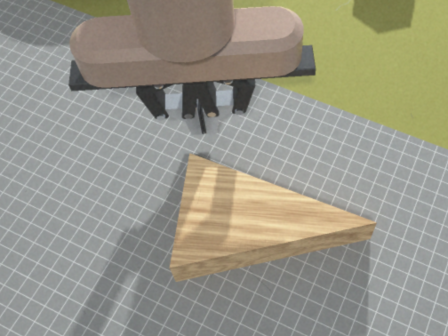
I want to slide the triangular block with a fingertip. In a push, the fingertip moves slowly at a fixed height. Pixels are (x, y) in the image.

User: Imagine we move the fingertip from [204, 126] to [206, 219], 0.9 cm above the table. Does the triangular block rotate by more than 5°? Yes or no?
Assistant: Yes
